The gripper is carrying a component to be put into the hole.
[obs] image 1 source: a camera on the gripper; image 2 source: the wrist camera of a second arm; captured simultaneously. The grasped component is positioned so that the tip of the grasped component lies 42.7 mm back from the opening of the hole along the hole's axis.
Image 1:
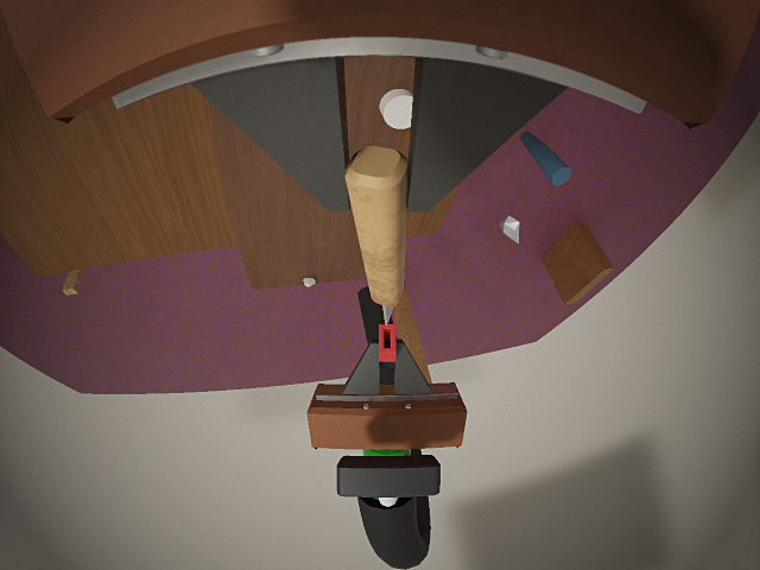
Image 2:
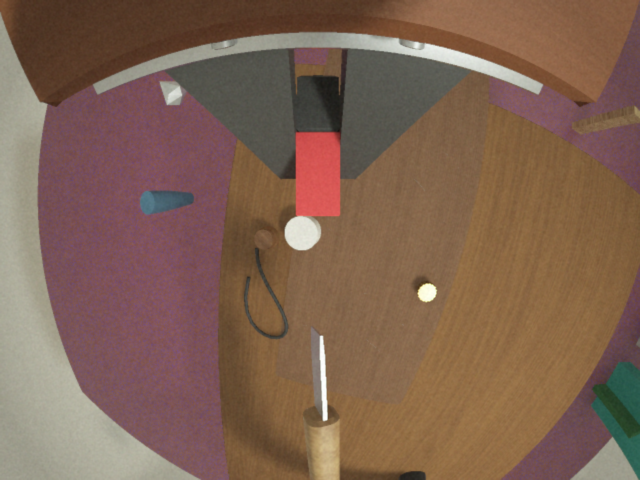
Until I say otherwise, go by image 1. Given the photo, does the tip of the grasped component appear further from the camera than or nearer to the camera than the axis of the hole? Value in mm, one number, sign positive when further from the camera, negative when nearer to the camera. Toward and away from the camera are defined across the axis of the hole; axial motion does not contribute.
-1.8
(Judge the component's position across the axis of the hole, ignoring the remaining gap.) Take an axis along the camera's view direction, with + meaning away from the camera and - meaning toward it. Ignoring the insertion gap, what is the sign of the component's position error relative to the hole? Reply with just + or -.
-
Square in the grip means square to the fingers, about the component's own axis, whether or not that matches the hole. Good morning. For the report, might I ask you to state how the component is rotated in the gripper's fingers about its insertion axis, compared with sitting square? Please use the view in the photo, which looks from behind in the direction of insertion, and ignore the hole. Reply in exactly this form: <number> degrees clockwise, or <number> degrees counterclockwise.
19 degrees clockwise
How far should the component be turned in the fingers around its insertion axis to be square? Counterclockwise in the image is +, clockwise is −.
19°
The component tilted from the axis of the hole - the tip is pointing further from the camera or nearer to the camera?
Further
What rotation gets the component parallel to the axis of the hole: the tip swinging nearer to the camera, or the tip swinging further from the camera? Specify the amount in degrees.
6 deg nearer
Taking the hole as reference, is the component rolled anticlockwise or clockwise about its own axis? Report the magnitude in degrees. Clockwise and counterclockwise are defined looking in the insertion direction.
20 deg clockwise
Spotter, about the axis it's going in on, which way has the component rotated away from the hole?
Clockwise
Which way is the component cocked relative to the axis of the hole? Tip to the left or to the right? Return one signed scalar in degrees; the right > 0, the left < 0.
2
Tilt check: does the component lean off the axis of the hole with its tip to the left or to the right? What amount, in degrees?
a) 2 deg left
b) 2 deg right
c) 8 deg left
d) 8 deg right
b
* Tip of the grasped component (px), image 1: [389, 317]
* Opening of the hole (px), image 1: [387, 338]
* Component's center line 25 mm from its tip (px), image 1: [388, 303]
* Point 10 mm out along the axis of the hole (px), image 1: [387, 333]
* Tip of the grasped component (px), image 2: [316, 330]
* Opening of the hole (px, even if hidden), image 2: [318, 214]
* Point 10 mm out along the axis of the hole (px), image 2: [318, 243]
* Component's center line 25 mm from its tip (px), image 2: [319, 384]
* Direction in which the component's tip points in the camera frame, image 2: [-0.05, -1.00, -0.09]
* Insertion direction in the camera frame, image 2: [0.00, -0.98, -0.19]
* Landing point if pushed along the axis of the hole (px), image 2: [316, 214]
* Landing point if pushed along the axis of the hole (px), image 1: [388, 340]
